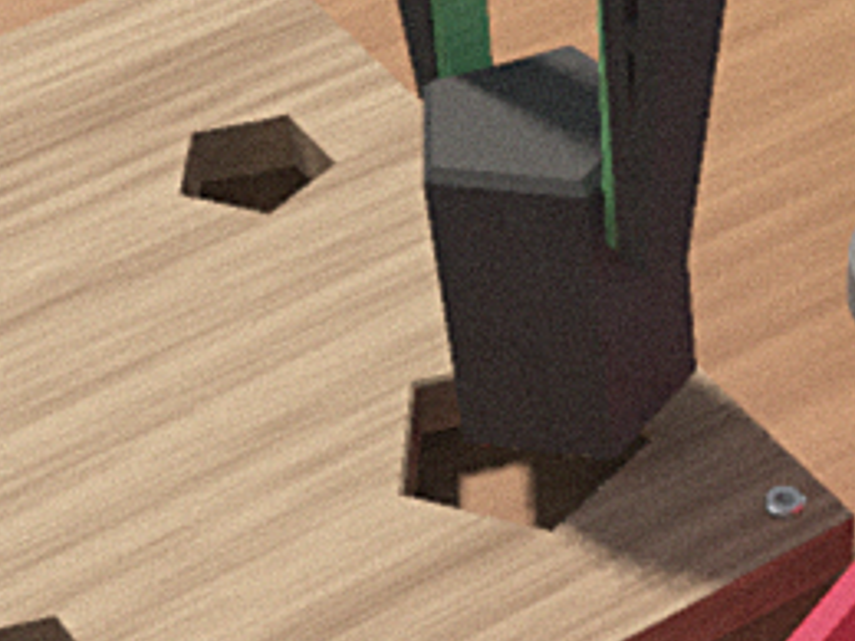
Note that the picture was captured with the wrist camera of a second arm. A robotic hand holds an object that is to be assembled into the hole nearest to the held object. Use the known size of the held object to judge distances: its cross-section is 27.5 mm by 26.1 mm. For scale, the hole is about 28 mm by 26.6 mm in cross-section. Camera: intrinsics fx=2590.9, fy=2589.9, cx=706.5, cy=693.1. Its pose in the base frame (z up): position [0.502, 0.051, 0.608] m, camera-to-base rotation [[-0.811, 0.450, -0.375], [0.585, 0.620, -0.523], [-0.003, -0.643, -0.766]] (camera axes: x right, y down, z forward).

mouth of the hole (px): (516, 437)
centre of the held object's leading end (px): (568, 390)
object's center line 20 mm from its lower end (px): (551, 244)
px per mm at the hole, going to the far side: 6.3
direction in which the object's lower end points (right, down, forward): [0.06, 0.69, 0.72]
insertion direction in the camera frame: [0.00, 0.64, 0.77]
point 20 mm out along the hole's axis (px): (505, 300)
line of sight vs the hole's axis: 46 degrees
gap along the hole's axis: 2 mm
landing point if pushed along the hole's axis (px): (569, 405)

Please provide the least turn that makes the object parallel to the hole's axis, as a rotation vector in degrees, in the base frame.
[-5, 0, 0]

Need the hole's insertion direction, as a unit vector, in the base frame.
[0.00, 0.00, -1.00]

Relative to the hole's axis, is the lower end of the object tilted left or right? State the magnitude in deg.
3 degrees right

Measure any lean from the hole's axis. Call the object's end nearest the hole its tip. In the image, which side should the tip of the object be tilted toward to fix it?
Left

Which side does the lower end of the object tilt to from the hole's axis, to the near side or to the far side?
near side

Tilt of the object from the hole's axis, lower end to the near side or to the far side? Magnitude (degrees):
4 degrees to the near side

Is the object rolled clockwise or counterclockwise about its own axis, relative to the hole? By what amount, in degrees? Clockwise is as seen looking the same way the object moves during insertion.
5 degrees counterclockwise

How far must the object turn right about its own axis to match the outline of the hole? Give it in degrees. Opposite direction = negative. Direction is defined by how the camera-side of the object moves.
-5

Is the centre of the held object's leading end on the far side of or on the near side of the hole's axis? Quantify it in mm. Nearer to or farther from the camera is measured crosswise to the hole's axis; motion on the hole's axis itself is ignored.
4 mm to the far side
